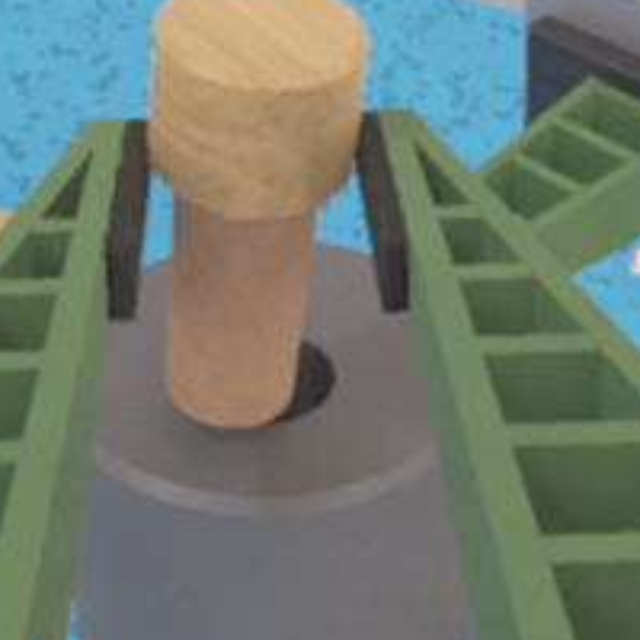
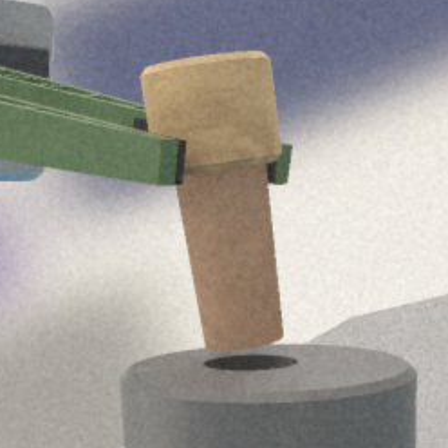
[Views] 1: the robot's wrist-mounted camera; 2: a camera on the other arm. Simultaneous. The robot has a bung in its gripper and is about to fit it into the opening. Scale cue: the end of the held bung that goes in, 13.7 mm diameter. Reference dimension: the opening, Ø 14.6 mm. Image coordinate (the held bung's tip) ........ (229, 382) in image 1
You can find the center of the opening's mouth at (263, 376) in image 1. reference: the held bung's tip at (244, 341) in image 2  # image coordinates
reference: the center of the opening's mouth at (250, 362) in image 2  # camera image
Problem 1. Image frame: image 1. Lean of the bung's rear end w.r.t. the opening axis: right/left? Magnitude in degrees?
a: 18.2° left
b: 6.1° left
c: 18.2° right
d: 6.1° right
d

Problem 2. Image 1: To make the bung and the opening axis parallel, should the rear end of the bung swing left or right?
Left

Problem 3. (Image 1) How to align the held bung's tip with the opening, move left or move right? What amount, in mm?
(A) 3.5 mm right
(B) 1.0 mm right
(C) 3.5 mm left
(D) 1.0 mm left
A

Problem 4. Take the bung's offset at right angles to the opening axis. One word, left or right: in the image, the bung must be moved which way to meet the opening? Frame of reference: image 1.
right

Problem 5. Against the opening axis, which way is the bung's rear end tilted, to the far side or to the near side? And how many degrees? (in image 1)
Near side, 3.5°

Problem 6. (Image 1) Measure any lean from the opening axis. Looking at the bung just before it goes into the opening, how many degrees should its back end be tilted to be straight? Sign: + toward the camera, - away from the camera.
-3.5°

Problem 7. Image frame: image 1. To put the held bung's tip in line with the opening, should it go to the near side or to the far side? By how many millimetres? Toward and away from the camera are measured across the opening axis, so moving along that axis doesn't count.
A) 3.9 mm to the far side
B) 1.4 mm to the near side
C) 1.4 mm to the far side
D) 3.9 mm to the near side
A

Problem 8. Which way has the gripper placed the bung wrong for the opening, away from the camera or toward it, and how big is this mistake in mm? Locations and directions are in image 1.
Toward the camera, 3.9 mm.
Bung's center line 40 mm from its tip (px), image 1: (261, 36)
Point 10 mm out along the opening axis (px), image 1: (261, 294)
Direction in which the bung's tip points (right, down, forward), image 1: [-0.07, 0.89, 0.44]
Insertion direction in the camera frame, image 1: [0.04, 0.92, 0.39]
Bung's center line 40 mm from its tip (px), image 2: (205, 71)
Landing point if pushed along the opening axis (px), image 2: (245, 357)
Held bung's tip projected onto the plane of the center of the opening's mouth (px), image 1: (230, 402)

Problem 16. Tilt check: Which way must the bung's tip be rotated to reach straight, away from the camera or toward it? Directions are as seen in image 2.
The tip must be rotated 2.6° toward the camera.

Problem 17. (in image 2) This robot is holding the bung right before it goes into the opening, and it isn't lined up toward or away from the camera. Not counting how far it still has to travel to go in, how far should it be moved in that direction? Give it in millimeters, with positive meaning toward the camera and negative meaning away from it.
+5.1 mm

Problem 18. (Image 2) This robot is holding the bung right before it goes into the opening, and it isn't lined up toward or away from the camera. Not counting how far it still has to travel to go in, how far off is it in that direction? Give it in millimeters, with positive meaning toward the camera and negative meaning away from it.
-5.1 mm

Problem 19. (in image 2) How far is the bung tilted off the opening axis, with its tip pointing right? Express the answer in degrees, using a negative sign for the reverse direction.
6.5

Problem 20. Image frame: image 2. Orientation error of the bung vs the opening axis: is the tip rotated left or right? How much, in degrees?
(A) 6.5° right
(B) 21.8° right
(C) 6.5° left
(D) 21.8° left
A
